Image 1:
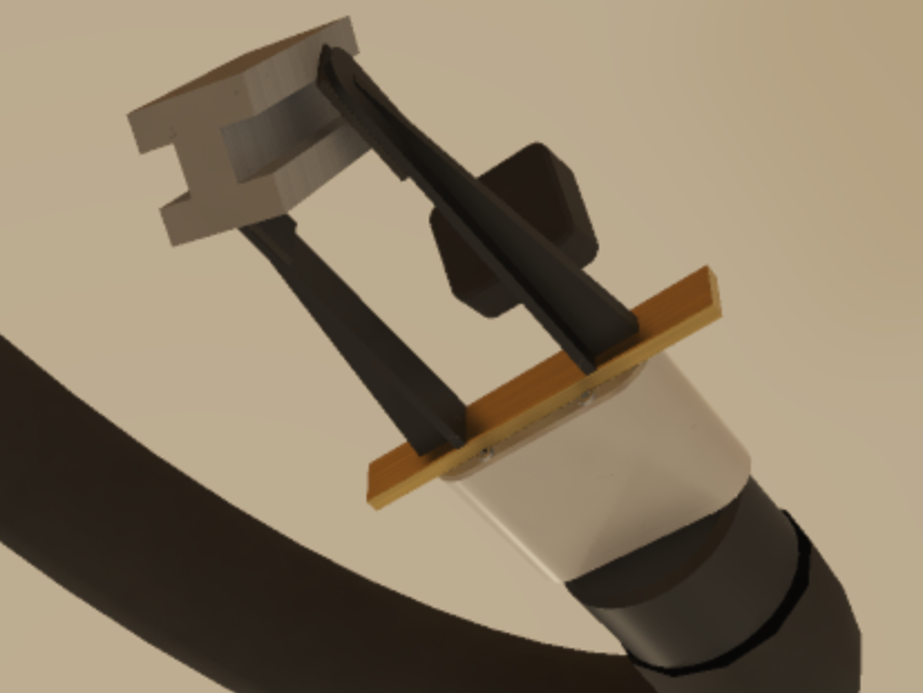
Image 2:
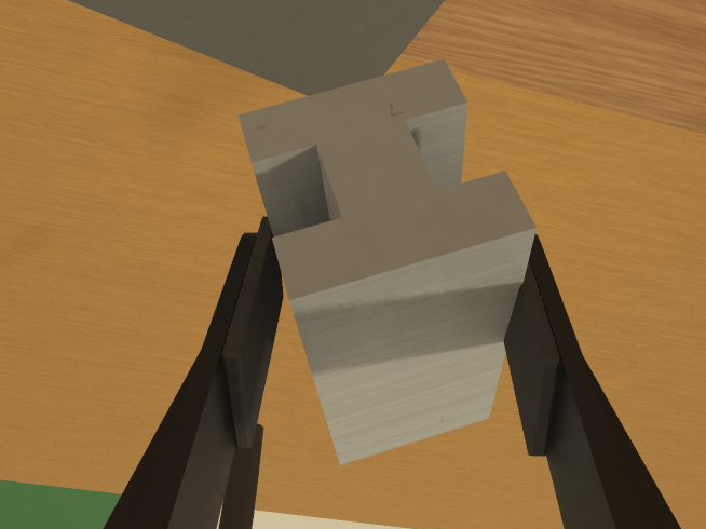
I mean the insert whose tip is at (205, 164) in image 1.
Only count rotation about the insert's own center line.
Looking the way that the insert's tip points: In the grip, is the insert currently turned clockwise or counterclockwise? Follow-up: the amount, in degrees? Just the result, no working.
18° counterclockwise
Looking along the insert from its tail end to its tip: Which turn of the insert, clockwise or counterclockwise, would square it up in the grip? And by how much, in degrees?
18° clockwise
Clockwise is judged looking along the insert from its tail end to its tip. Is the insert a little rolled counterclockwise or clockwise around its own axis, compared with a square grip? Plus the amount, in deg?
18° counterclockwise
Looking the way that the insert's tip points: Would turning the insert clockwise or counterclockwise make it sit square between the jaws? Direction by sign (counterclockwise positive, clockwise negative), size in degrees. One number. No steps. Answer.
-18
